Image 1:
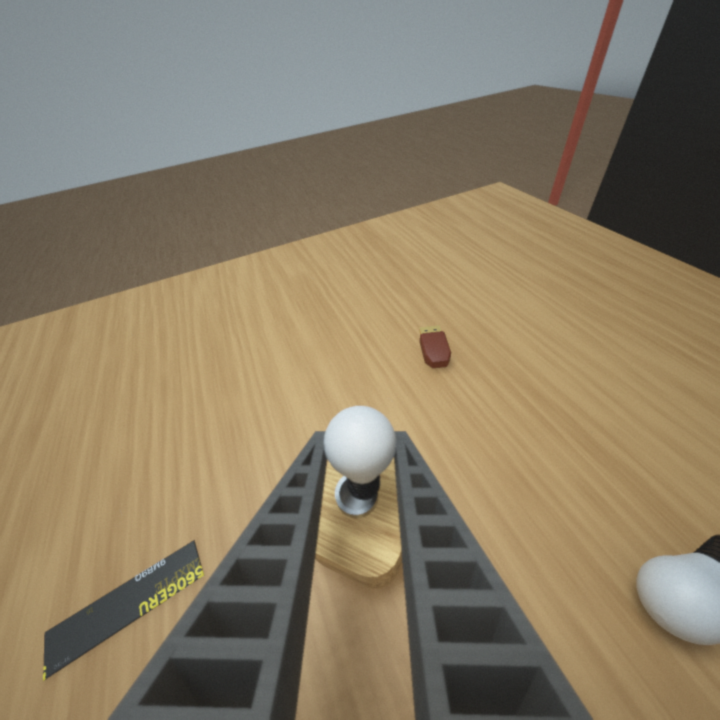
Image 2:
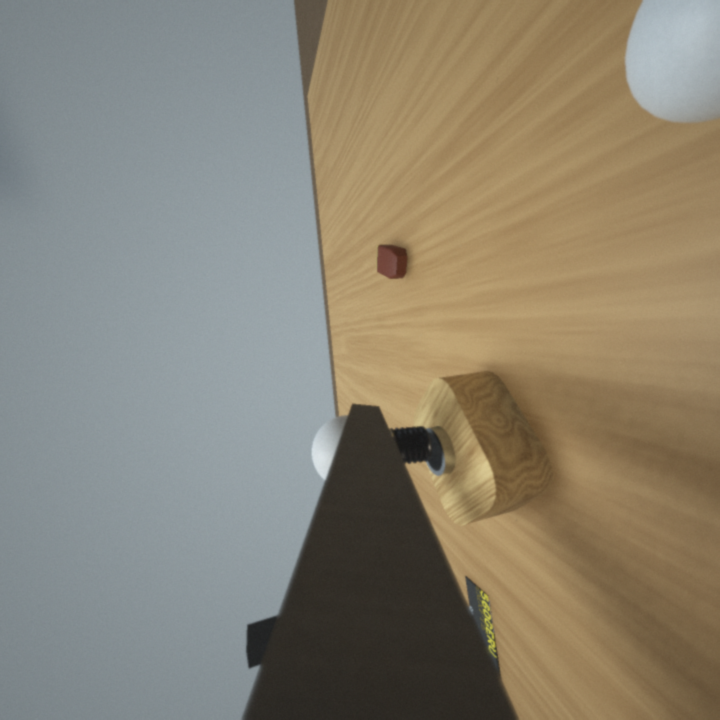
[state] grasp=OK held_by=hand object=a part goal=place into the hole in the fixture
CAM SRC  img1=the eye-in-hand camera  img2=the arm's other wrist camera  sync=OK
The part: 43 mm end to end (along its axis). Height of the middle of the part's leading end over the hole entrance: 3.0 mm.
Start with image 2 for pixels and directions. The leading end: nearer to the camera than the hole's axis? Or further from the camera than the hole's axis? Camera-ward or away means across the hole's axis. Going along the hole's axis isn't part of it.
nearer
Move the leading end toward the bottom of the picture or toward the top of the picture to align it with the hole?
down
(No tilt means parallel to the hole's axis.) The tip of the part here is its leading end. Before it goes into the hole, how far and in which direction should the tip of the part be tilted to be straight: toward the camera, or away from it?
2° away from the camera
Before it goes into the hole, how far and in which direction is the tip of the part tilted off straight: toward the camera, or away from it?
2° toward the camera
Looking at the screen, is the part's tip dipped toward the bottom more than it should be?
Yes
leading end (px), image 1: [363, 485]
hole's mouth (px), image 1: [356, 492]
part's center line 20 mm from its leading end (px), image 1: [361, 457]
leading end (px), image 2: [424, 443]
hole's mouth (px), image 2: [432, 451]
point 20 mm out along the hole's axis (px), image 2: [383, 461]
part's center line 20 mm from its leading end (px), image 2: [374, 448]
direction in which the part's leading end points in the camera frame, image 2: [0.98, -0.04, 0.21]
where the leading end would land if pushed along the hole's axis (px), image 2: [431, 442]
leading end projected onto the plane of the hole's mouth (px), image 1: [364, 488]
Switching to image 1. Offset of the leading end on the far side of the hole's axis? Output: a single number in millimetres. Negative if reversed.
0.8
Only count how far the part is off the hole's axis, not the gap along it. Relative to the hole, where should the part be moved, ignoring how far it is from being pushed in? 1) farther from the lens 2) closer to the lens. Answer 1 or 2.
2
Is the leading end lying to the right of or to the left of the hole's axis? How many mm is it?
3.6 mm right
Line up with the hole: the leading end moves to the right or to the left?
left
